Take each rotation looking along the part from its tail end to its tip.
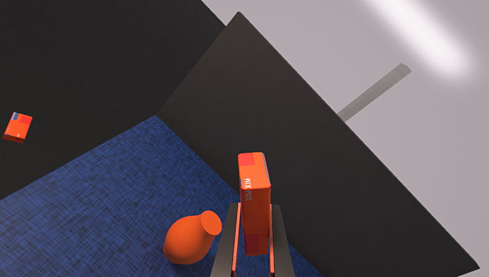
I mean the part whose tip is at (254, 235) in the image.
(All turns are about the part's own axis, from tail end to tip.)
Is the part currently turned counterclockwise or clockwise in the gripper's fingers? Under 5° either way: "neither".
counterclockwise
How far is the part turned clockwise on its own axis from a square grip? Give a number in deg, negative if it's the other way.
-7
